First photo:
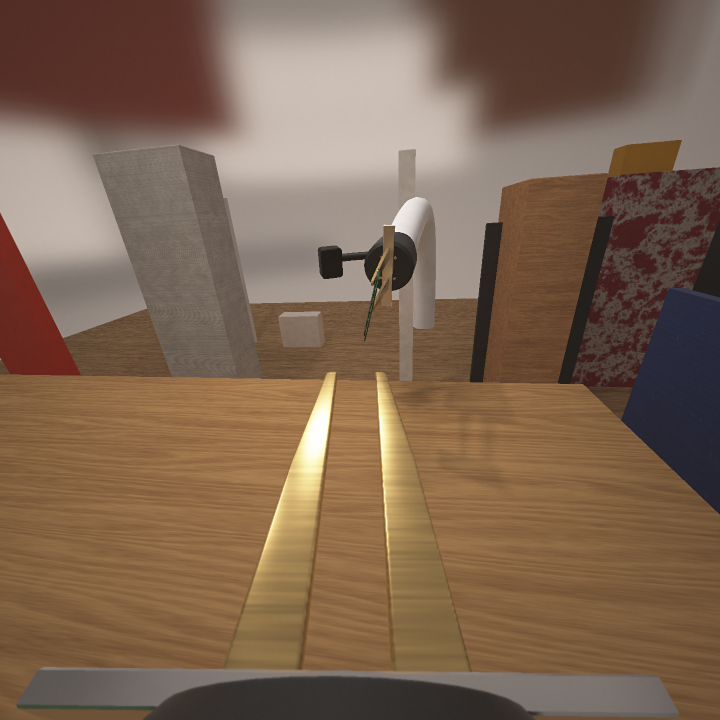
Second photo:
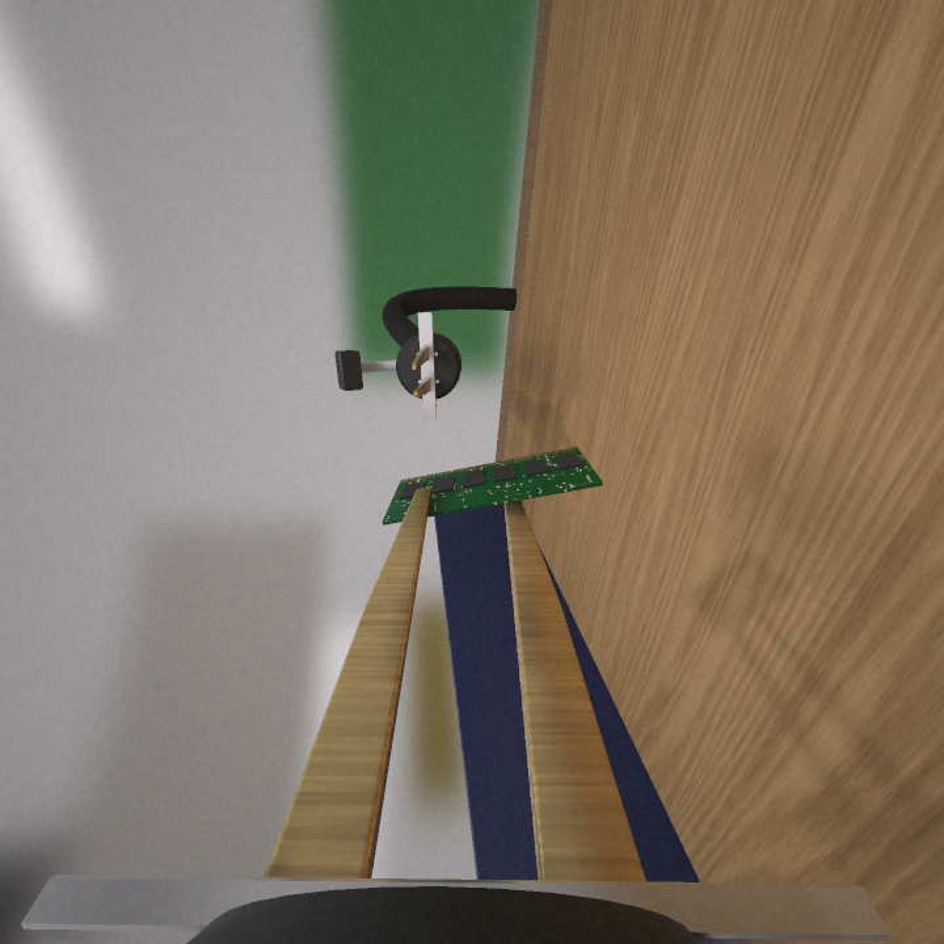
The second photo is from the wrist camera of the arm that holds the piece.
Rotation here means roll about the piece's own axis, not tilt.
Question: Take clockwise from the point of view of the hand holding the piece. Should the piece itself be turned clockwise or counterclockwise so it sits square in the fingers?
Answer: clockwise
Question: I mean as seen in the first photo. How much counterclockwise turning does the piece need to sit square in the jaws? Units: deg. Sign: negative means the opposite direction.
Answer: +12
